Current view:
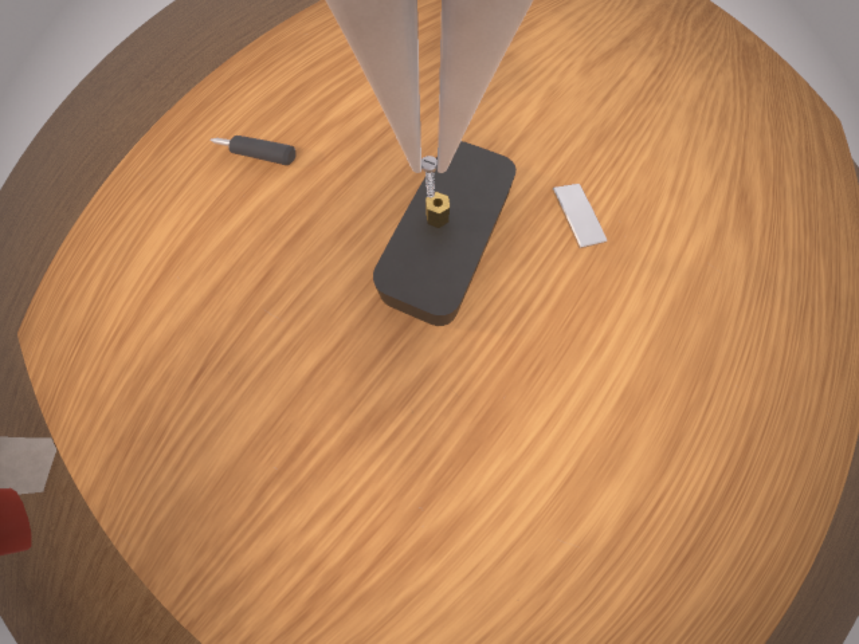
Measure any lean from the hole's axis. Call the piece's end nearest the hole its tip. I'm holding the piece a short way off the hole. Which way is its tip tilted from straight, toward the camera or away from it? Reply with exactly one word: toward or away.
away
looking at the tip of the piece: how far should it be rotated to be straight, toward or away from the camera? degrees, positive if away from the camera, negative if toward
-5°
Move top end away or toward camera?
away
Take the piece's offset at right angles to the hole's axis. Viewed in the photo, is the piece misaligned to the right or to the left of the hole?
Left
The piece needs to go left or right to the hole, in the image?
Right
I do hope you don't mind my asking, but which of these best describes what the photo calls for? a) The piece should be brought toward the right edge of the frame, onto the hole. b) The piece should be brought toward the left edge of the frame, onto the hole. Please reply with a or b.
a
